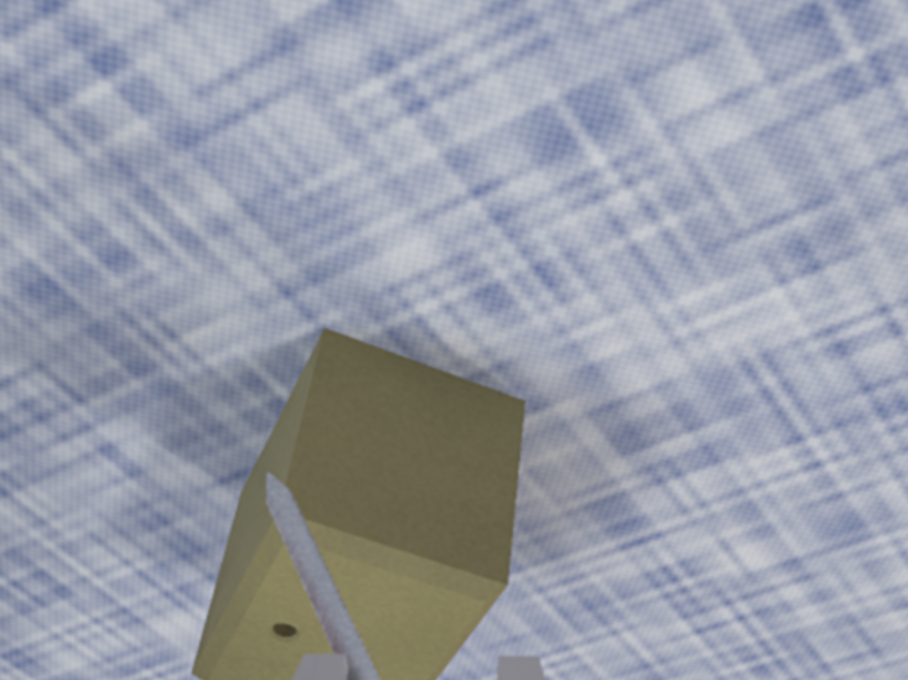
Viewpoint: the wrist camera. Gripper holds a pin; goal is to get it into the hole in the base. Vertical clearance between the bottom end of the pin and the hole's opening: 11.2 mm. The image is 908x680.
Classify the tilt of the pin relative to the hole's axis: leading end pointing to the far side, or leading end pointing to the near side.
Far side
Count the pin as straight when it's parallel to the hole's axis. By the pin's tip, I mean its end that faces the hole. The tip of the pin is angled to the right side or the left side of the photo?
It is angled to the left side.
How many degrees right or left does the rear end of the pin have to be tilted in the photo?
25° left.
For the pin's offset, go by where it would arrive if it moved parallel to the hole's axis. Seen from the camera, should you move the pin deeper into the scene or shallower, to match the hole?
Deeper
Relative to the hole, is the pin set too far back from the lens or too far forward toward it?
Too far forward toward the lens, 43.3 mm.
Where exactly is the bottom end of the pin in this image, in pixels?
(268, 473)
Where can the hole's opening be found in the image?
(283, 632)
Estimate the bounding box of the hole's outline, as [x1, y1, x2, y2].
[271, 625, 296, 639]
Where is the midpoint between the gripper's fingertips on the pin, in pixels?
(423, 668)
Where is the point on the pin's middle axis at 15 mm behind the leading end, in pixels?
(313, 571)
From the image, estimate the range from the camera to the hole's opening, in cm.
19.2 cm
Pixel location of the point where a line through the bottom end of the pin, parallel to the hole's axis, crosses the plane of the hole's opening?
(289, 394)
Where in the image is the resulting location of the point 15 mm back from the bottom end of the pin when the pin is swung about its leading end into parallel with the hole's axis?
(236, 595)
